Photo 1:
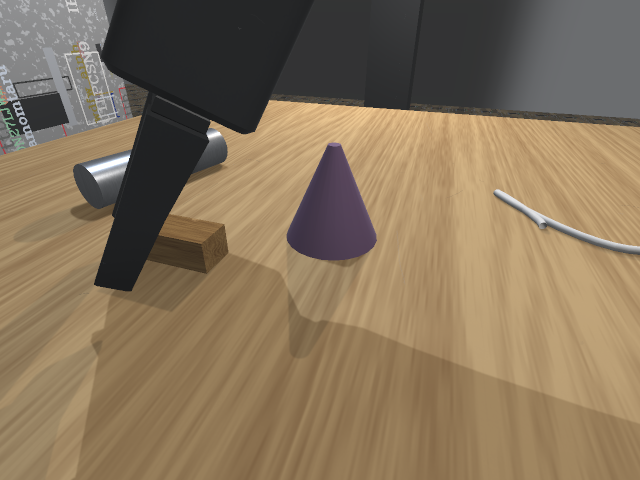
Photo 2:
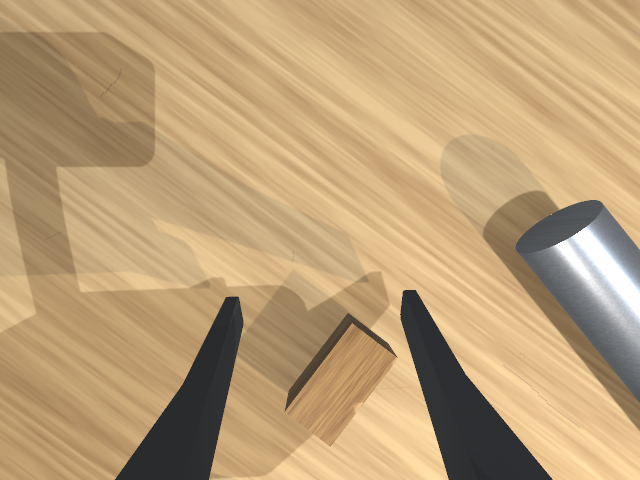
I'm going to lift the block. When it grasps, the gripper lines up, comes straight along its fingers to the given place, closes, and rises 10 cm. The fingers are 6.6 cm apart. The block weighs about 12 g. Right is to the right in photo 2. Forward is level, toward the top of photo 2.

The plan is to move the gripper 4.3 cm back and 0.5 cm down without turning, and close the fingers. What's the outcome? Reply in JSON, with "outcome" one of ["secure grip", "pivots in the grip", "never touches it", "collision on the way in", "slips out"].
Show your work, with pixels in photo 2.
Open fingertips: [243, 407] and [397, 401]
Their height above the table: 1.1 cm
Way in: clear.
The fingers overlap it by 1.4 cm from their tips.
Width at the pads: 3.2 cm
Once gripped, the pads press on it about 10° from head-on.
Weight: about 12 g
Center of mass: [339, 375]
The pads can hold that.
Answer: {"outcome": "secure grip"}
